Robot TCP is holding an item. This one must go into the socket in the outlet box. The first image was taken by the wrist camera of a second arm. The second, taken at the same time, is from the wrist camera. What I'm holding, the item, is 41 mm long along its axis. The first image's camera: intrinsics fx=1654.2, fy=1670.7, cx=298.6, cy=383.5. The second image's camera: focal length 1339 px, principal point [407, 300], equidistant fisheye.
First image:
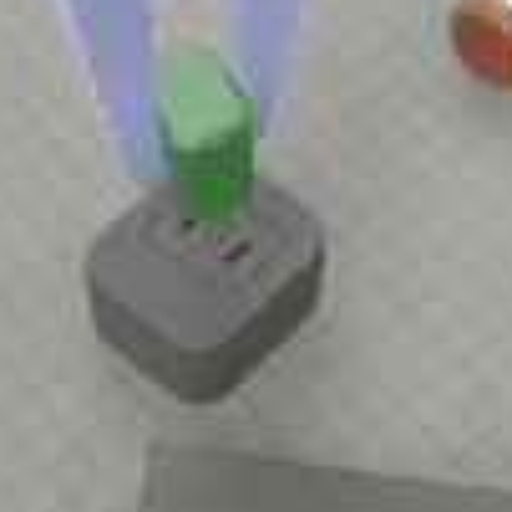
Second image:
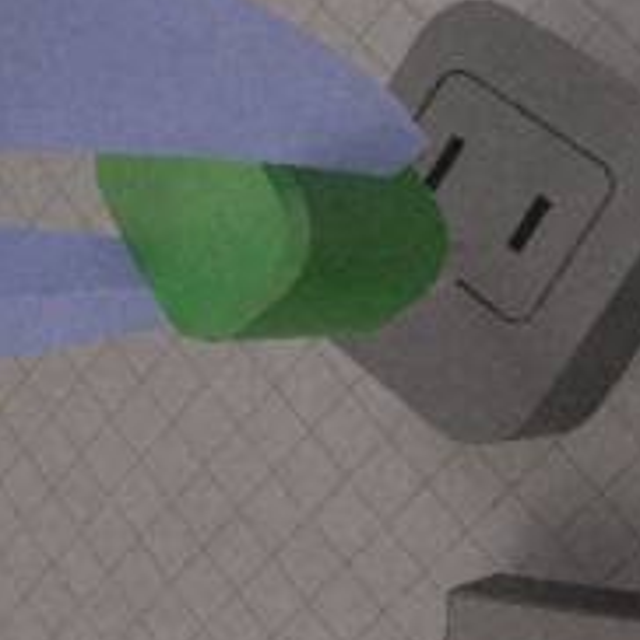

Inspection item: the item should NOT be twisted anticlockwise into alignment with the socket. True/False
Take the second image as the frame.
False

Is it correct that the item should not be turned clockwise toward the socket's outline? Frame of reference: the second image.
Yes

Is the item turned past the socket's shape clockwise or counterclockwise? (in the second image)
clockwise

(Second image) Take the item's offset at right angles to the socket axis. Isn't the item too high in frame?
No

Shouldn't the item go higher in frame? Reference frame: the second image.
Yes

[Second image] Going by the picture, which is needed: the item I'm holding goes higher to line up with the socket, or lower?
higher

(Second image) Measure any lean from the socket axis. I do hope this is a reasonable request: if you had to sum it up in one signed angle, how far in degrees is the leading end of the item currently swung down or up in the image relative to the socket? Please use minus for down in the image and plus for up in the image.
+3°

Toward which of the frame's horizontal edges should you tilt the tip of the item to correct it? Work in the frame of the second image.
Toward the bottom edge
